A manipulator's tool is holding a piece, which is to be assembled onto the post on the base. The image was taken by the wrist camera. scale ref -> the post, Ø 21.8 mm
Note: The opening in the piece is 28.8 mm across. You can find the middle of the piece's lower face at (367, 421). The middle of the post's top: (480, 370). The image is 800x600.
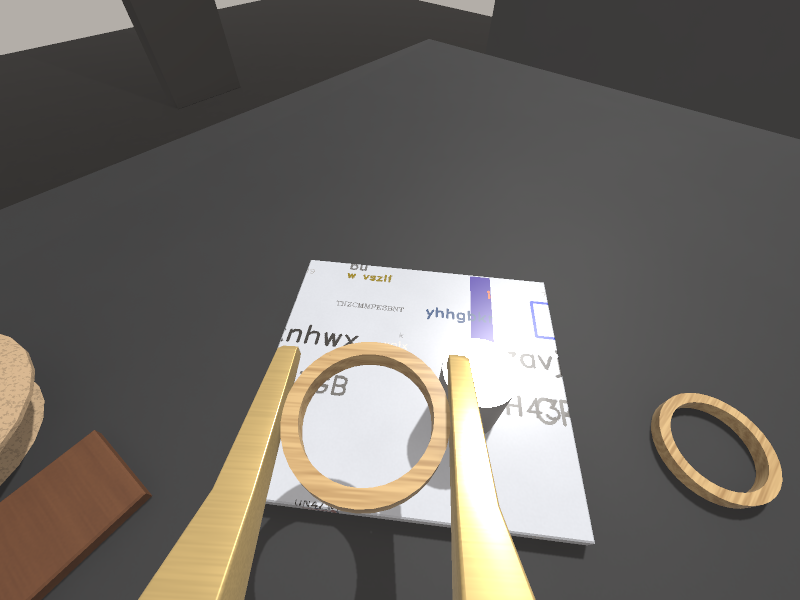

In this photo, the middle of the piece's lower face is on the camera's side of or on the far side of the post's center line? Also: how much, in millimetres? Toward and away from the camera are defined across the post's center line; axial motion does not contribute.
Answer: 26.3 mm to the camera's side
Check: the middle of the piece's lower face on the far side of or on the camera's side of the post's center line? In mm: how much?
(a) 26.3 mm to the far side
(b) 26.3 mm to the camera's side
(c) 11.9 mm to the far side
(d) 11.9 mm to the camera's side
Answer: b
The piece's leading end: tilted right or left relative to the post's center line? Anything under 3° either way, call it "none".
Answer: none
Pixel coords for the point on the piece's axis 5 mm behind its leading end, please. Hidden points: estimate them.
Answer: (366, 413)
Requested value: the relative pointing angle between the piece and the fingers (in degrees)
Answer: 90
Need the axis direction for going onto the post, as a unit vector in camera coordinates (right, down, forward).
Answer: [-0.03, 0.62, 0.78]
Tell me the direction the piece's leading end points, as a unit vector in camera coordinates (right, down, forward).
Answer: [-0.04, 0.63, 0.78]
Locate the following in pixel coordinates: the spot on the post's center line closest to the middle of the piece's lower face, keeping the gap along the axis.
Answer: (489, 350)
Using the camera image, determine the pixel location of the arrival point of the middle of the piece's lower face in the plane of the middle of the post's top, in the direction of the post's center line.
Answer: (369, 438)
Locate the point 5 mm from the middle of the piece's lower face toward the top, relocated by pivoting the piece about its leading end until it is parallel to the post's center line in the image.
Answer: (366, 413)
